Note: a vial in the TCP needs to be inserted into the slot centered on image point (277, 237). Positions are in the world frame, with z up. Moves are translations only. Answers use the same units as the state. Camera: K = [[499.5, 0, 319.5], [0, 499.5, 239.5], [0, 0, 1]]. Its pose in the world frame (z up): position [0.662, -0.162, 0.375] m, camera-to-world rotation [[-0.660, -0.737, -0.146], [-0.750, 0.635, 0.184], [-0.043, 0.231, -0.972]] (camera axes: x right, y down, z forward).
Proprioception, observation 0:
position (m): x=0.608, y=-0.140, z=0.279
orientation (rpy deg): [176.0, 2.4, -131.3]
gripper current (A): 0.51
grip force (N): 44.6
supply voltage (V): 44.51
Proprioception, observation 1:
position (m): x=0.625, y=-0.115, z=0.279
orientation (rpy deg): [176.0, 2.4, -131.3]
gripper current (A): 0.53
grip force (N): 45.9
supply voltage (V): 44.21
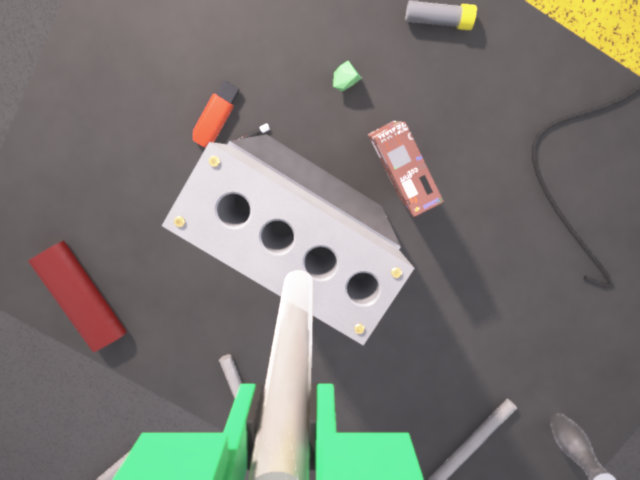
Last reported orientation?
[176.0, 2.4, -131.3]
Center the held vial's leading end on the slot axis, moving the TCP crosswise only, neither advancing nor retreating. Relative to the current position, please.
x=0.015, y=0.000, z=0.000
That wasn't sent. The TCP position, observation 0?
x=0.608, y=-0.140, z=0.279
